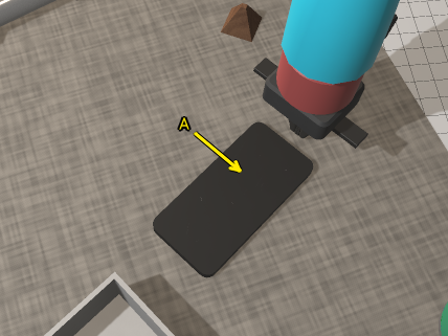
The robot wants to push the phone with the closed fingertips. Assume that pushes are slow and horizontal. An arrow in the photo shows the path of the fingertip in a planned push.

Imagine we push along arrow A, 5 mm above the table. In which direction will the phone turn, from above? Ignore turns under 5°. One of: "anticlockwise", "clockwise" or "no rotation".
clockwise
